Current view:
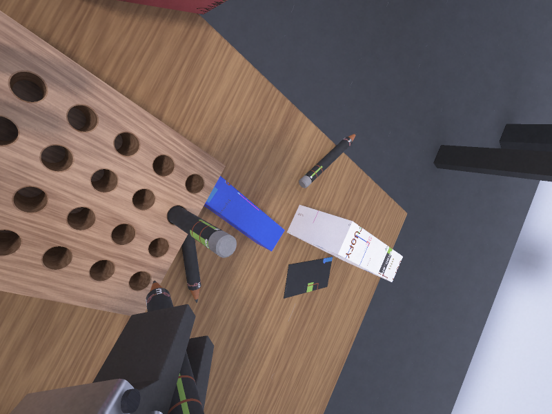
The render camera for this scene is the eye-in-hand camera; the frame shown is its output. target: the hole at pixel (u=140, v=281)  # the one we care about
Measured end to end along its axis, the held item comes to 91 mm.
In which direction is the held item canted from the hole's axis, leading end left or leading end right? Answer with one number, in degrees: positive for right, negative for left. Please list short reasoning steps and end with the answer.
Leading end at [154, 281]
50 mm back along its center line: [170, 353]
If it were straight, that would be at [198, 336]
The difference has a component of 30.4 px left
At about 2.96 px/mm, that's 30.4 / 2.96 = 10.3 mm
Its rear end leans asin(10.3 / 50) = 12° that way, so its leading end points right
=> 12
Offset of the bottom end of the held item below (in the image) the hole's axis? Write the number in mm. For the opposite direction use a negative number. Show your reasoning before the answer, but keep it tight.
Leading end at [154, 281], hole at [140, 281]
Gap along the axis ≈ 22.7 mm
Pushed straight in, it lands at [141, 264]
Its miss has a component of 16.0 px up in the image
Scale that way ≈ 1.64 px/mm
Offset = 16.0 / 1.64 = 9.8 mm
=> -9.8
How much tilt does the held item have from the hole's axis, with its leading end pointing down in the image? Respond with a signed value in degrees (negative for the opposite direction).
-3
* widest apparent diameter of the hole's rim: 23 px
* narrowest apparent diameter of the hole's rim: 18 px
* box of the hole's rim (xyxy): [129, 271, 150, 291]
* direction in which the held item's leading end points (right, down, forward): [-0.45, -0.29, 0.84]
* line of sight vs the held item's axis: 31 deg
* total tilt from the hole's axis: 12 deg
